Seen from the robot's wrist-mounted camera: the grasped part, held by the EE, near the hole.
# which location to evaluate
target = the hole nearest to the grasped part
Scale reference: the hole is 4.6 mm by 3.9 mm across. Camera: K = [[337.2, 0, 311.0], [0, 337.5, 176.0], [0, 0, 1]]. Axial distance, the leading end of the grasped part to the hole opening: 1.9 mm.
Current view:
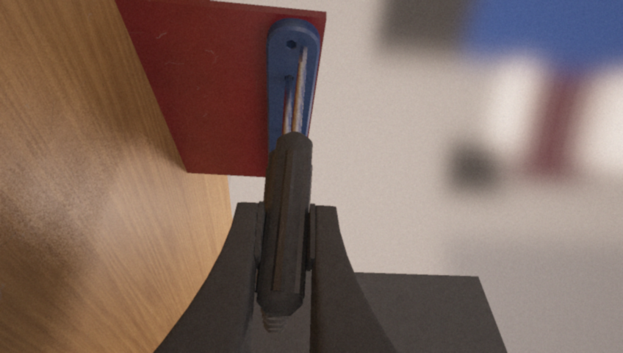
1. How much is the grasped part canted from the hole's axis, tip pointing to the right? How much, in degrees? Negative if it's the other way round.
3

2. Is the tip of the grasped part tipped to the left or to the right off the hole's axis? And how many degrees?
3° right
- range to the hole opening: 15.4 cm
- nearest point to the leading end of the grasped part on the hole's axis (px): [290, 48]
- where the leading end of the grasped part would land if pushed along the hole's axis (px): [303, 45]
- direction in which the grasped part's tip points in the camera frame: [0.05, -0.87, 0.48]
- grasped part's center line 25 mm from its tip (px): [299, 93]

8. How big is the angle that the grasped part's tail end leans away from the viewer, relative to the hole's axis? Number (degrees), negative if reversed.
2

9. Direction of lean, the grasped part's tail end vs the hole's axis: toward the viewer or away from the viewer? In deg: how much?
2° away
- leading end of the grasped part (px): [303, 48]
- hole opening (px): [291, 44]

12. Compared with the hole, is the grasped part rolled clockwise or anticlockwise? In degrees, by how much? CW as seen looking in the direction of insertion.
Unclear from this view: somewhere between 10° clockwise and 23° anticlockwise. I'd look again from closer, or from another side.
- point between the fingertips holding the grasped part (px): [286, 211]
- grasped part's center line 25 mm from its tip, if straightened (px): [302, 92]
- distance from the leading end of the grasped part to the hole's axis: 5.4 mm
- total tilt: 3°
